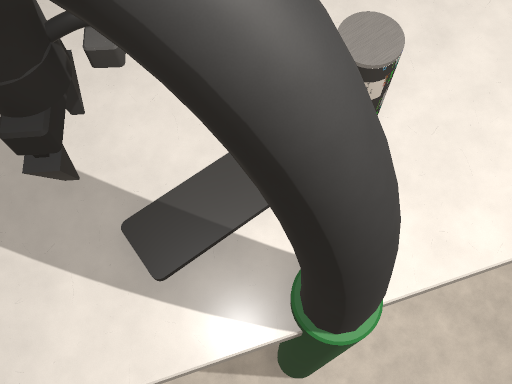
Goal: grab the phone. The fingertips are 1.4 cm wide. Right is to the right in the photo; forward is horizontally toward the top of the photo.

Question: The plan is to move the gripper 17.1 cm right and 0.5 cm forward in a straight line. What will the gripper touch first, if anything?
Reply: Nothing
